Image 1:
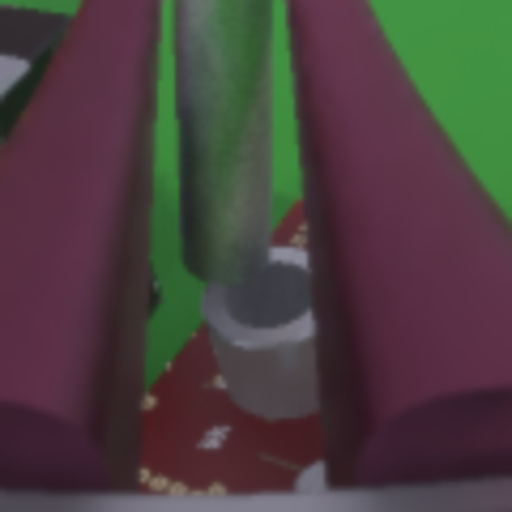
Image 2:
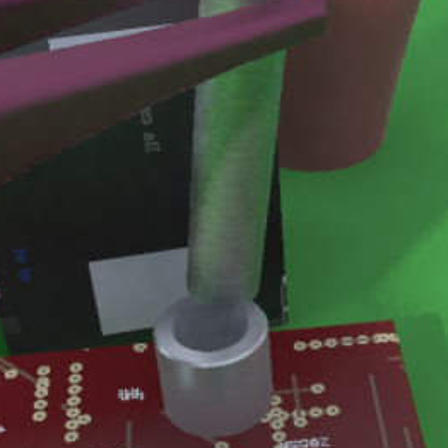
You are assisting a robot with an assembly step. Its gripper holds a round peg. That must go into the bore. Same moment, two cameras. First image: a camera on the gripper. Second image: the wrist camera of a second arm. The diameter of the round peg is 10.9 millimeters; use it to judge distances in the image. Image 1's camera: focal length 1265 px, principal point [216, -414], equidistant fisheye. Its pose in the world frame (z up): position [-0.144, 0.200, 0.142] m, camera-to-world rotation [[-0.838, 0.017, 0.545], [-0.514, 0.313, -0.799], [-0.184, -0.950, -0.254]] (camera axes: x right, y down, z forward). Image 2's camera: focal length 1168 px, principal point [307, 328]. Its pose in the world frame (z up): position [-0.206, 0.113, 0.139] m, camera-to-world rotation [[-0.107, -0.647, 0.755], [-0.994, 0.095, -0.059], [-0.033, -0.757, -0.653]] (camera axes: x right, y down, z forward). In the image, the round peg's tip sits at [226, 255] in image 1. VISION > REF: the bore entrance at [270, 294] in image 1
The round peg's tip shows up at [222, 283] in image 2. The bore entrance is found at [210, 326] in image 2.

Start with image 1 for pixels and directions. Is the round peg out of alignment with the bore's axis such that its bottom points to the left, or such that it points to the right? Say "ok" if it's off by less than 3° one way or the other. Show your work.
Bottom at [226, 255]
30 mm back along its center line: [223, 56]
If it were straight, that would be at [176, 67]
The difference has a component of 48.7 px to the right
At about 9.17 px/mm, that's 48.7 / 9.17 = 5.3 mm
Its upper end leans asin(5.3 / 30) = 10° that way, so its bottom points to the left
Final answer: Left
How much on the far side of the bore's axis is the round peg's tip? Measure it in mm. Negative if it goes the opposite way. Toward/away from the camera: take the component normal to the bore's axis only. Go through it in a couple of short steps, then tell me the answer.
Image 1: bottom at [226, 255], bore at [270, 294]
Image 2: bottom at [222, 283], bore at [210, 326]
Let g be the gap along the axis, d the offset away from image 1's camera, and s the offset to the right in image 1
s ≈ -4.0 mm
In image 1 it looks 6.1 mm out along the axis: 0.69 g + 0.73 d + 0.01 s = 6.1
In image 2 it looks 2.6 mm across the axis (right is positive): 0.78 d + 0.63 s = 2.6
Solving: g = 2.0 mm, d = 6.6 mm
Final answer: 6.6
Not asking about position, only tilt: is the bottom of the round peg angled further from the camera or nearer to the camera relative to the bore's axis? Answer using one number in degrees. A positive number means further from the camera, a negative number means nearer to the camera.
-1
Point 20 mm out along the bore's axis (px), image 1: [241, 175]
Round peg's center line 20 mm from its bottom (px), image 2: [231, 180]
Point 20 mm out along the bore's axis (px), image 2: [197, 214]
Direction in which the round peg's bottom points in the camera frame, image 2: [-0.11, 0.68, 0.73]
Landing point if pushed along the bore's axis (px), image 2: [223, 293]
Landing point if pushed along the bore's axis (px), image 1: [229, 266]
